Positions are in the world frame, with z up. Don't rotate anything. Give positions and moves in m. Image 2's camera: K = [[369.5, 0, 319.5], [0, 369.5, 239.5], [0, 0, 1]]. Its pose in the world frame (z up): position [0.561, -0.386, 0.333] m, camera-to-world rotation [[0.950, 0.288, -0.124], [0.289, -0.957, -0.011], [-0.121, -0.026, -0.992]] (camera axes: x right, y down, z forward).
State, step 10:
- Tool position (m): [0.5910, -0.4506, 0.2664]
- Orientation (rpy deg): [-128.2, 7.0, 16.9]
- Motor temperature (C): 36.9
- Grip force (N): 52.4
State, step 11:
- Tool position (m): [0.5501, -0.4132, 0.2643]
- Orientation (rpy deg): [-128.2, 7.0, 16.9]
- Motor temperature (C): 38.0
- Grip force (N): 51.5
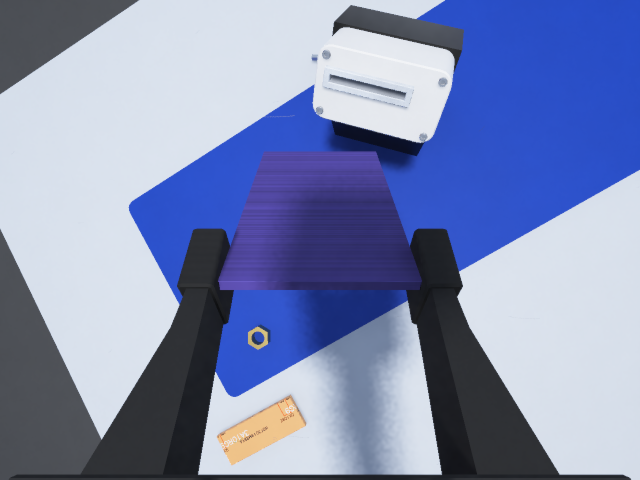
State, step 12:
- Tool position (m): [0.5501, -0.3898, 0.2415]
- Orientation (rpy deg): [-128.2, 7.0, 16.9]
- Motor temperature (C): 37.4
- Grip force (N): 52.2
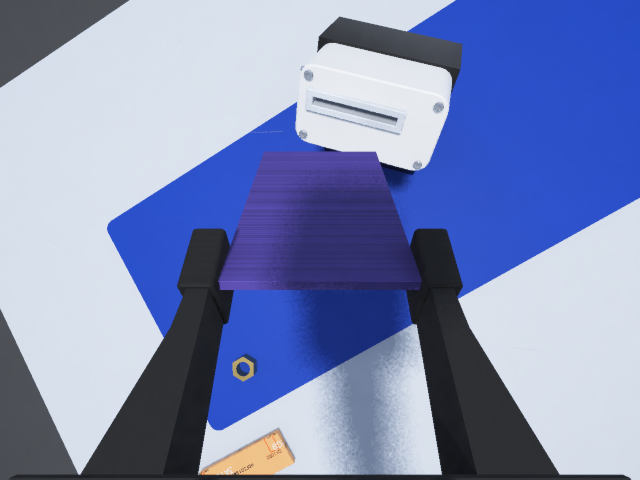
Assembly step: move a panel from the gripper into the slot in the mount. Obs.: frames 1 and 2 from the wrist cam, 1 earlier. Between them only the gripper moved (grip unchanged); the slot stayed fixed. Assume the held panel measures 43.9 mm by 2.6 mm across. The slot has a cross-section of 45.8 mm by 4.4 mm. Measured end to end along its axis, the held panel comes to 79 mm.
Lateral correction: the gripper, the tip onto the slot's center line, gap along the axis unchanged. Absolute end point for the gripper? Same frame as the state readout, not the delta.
[0.5514, -0.3960, 0.2352]
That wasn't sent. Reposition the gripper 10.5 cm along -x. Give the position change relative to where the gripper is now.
[-0.1050, 0.0000, 0.0000]
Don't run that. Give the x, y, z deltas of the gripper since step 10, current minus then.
[-0.0409, 0.0608, -0.0249]
